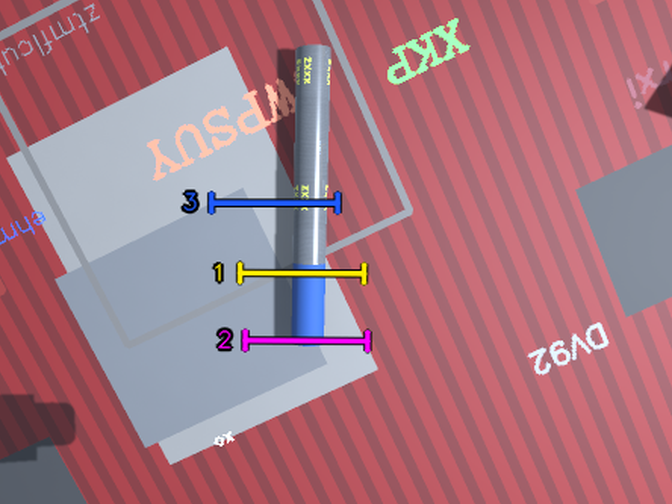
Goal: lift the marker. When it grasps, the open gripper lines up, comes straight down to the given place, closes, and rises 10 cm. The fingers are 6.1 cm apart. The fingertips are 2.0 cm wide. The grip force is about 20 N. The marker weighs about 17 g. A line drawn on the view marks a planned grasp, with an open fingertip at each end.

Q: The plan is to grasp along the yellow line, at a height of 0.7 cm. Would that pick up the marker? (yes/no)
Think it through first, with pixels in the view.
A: Open fingertips: (240, 273) and (364, 273)
Way in: clear.
The fingers overlap it by 0.9 cm from their tips.
Width at the pads: 1.5 cm
Once gripped, the pads press on it head-on.
Weight: about 17 g
Center of mass: (310, 201), 3.3 cm horizontally from the middle of where it's gripped
The pads can hold that.
Answer: yes
